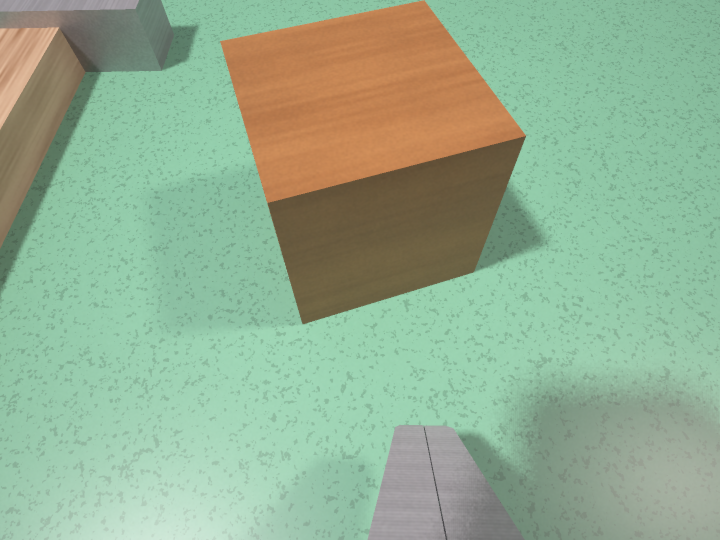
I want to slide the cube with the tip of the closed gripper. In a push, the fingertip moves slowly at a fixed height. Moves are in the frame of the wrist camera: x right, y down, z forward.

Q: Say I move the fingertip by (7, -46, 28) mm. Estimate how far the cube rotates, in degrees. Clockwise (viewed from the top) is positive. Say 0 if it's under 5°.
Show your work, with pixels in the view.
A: The push goes from (422, 432) to (434, 208).
In the view, it goes mostly up.
The center of mass is at (360, 169). Projected to the push's height, it's at (360, 179).
The push's line passes right of the center of mass.
Pushing up, right of the center of mass, turns it counterclockwise.
Answer: -15

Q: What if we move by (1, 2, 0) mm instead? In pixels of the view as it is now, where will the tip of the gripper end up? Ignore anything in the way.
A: (430, 444)

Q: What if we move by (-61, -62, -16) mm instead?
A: (32, 60)

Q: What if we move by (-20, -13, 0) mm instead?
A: (314, 365)

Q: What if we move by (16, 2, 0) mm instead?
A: (510, 442)
